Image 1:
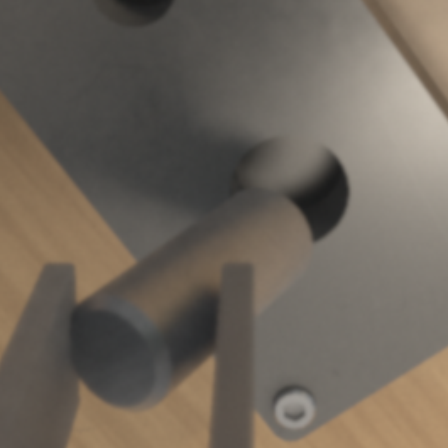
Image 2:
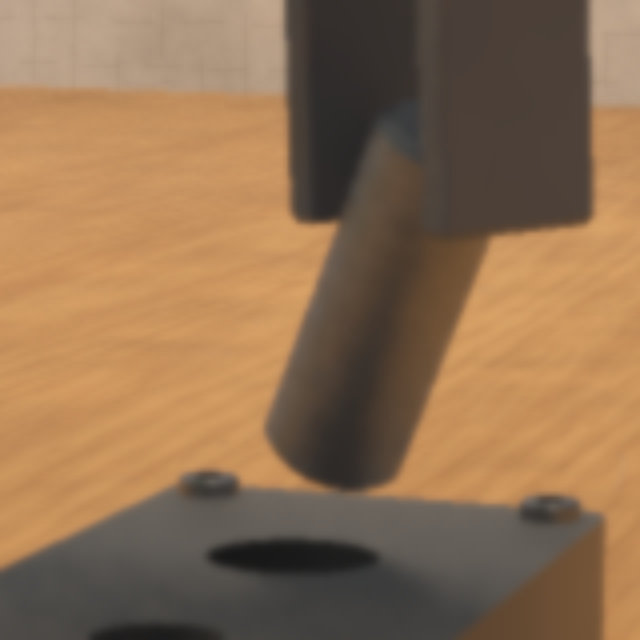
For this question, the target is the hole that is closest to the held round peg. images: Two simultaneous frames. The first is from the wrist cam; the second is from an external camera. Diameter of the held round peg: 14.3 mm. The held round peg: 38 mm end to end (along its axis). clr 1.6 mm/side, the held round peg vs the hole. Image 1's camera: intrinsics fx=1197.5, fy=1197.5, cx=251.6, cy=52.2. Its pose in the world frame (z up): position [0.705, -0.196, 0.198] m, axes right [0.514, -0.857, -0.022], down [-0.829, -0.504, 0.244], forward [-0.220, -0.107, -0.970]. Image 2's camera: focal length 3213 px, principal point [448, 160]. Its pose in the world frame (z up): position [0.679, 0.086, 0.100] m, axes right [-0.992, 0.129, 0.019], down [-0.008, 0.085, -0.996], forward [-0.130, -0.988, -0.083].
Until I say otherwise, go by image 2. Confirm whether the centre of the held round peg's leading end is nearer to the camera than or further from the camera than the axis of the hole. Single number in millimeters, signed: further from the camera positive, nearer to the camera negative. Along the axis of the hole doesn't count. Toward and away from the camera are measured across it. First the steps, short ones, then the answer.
Image 2: tip at [328, 456], hole at [292, 556]
Image 1: tip at [269, 233], hole at [289, 192]
Let g be the gap along the axis, d the offset away from image 2's camera, and s the offset to the right in image 2
s ≈ 3.5 mm
In image 2 it looks 9.9 mm out along the axis: 0.98 g + 0.2 d = 9.9
In image 1 it looks -2.9 mm across the axis (right is positive): 0.79 d - 0.61 s = -2.9
Solving: g = 10.3 mm, d = -1.0 mm
Final answer: -1.0

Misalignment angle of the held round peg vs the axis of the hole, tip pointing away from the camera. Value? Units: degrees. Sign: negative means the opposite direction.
22

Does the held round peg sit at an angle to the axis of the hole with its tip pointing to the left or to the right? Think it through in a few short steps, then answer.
Tip at [328, 456]
20 mm back along its center line: [392, 289]
If it were straight, that would be at [332, 256]
The difference has a component of 59.9 px to the right
At about 10.21 px/mm, that's 59.9 / 10.21 = 5.9 mm
Its rear end leans asin(5.9 / 20) = 17° that way, so its tip points to the left
Final answer: left

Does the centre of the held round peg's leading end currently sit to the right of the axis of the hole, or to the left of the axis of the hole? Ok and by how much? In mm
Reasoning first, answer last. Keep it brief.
Tip at [328, 456], hole at [292, 556]
Gap along the axis ≈ 10.3 mm
Pushed straight in, it lands at [327, 558]
Its miss has a component of 34.8 px to the right
Scale that way ≈ 10.02 px/mm
Offset = 34.8 / 10.02 = 3.5 mm
Final answer: right, 3.5 mm
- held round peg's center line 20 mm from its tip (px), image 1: [194, 293]
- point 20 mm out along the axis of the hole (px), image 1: [291, 247]
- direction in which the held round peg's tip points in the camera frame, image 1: [0.48, -0.24, 0.84]
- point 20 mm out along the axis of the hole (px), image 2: [295, 357]
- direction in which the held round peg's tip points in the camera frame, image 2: [-0.32, 0.85, 0.42]
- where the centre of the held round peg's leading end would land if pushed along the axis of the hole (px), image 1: [270, 206]

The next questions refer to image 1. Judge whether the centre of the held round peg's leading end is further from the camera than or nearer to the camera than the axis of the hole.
further

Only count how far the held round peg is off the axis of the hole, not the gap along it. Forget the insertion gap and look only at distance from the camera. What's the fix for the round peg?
Move it toward the camera.
